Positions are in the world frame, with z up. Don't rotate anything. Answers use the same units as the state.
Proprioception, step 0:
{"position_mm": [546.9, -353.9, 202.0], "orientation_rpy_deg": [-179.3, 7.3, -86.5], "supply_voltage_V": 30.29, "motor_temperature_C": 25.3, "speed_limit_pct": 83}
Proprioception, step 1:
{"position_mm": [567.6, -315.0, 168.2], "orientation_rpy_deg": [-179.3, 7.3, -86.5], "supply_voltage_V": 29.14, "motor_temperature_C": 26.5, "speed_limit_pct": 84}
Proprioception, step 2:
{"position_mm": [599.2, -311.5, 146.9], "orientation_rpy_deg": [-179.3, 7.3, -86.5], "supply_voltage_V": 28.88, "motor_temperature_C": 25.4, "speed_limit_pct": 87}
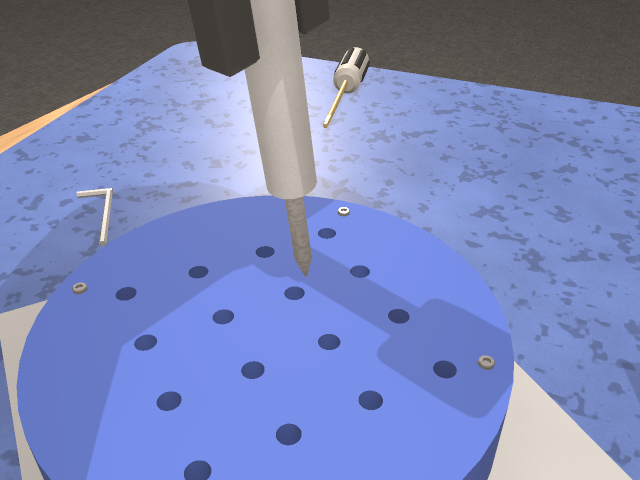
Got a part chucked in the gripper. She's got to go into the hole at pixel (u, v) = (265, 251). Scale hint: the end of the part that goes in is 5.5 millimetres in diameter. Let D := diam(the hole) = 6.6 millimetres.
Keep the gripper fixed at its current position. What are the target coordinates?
[599.2, -311.5, 146.9]

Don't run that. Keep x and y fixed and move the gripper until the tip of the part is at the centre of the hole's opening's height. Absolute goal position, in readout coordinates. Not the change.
[599.2, -311.5, 144.3]
